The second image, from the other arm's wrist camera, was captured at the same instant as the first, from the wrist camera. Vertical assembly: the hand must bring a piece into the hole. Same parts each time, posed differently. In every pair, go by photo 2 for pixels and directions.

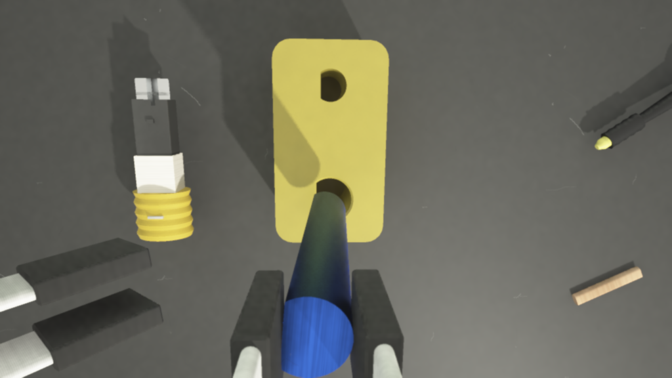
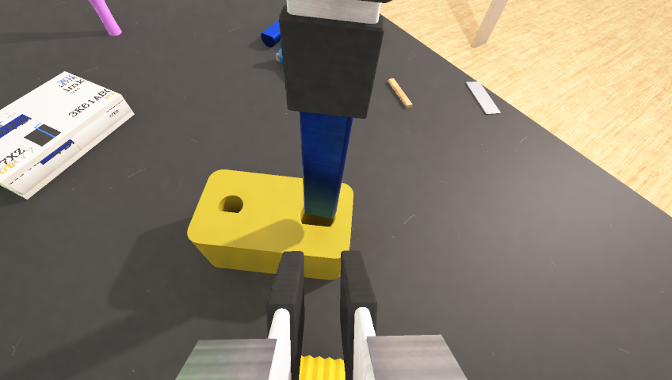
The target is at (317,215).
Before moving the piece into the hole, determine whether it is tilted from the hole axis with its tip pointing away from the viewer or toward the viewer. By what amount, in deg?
away, 3°
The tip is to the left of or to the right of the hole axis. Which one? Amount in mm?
right, 1.7 mm

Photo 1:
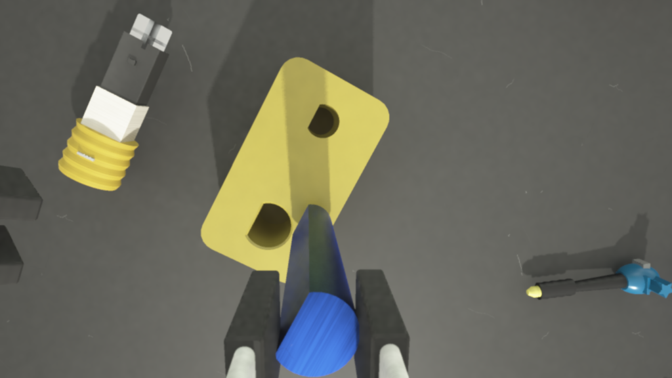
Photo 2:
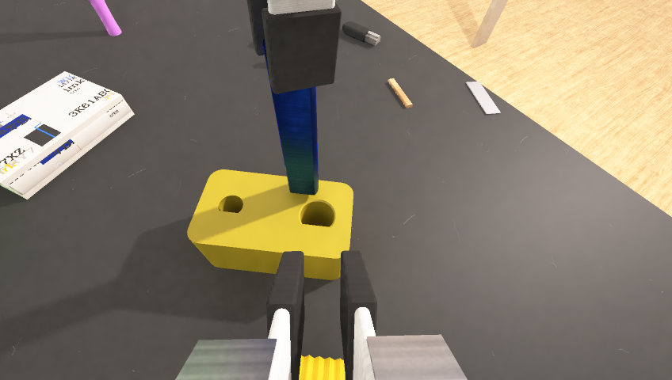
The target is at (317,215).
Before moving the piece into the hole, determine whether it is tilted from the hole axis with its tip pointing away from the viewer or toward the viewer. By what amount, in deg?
0°
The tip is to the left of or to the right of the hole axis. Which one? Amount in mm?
left, 7.7 mm

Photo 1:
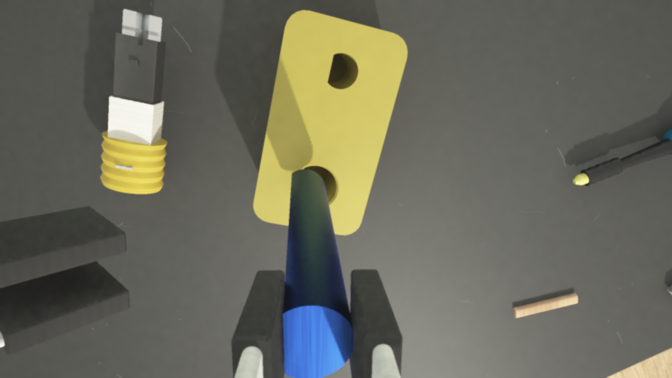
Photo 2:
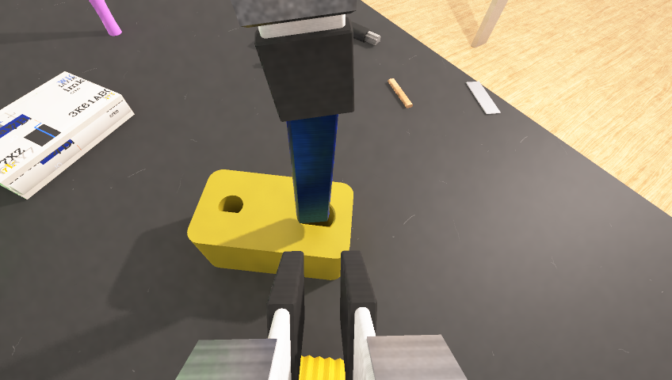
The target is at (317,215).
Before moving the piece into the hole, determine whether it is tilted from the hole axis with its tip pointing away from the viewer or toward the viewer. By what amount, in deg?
0°
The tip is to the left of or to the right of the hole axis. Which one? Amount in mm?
left, 2.6 mm
